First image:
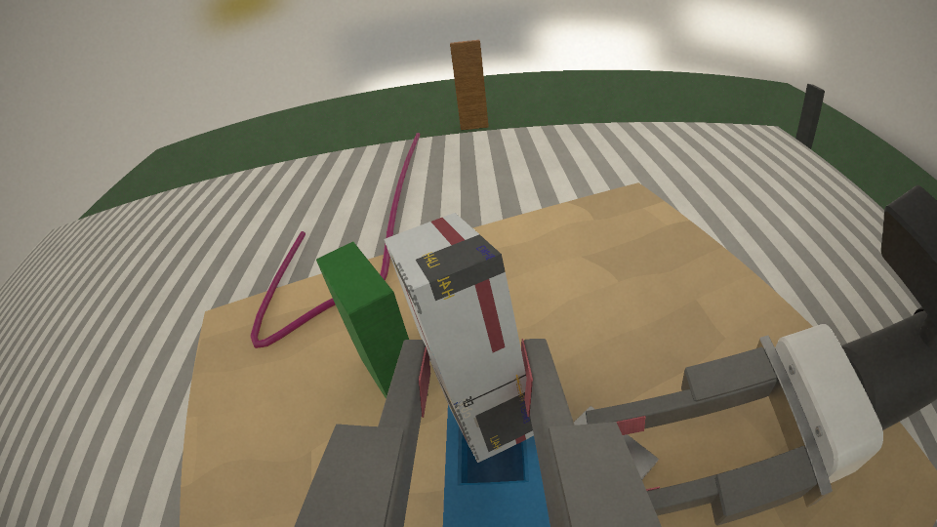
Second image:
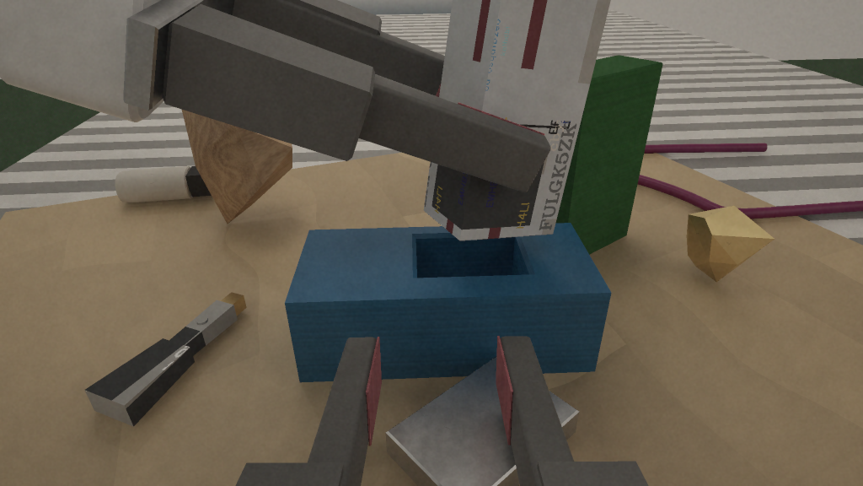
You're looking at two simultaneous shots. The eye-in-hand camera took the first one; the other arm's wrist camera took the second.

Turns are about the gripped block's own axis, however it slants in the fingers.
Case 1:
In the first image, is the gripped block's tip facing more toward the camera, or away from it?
away
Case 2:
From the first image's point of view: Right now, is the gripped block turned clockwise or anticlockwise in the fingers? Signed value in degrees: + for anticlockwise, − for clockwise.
21.9
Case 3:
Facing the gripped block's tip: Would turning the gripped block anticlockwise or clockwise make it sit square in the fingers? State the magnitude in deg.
21.9 degrees anticlockwise
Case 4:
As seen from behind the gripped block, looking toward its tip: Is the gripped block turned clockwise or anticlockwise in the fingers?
anticlockwise
